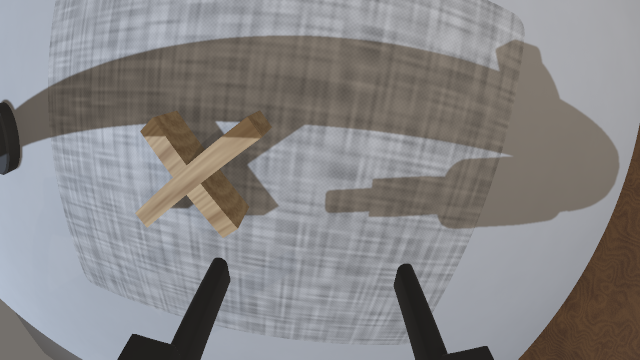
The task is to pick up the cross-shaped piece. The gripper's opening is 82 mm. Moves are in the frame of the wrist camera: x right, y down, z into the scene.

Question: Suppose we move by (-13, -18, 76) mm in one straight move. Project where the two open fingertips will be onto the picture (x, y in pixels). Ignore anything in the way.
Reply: (244, 215) and (352, 219)

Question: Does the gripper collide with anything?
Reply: Yes.
